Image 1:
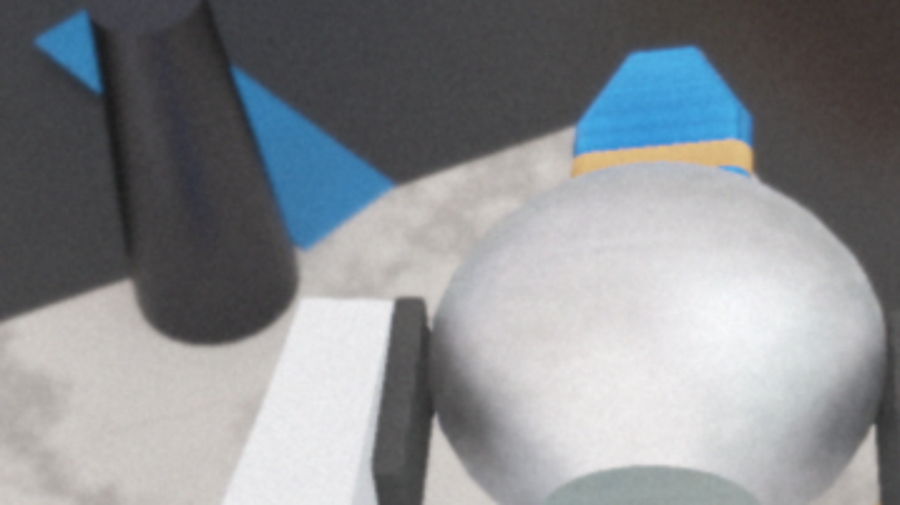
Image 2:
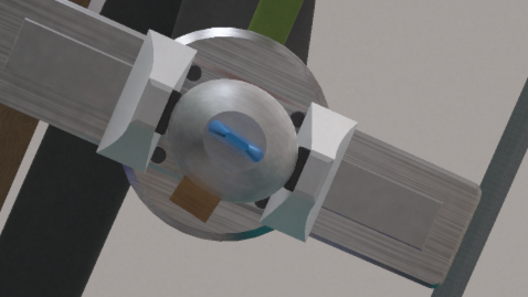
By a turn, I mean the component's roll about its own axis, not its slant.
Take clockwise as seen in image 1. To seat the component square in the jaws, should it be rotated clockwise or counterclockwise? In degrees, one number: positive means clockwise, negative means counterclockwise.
10
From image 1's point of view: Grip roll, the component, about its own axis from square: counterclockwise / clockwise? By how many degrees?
10 deg counterclockwise
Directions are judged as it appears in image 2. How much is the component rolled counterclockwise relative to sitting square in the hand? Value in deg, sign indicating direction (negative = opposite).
-10
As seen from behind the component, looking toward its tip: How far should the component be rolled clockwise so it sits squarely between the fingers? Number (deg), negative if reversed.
10
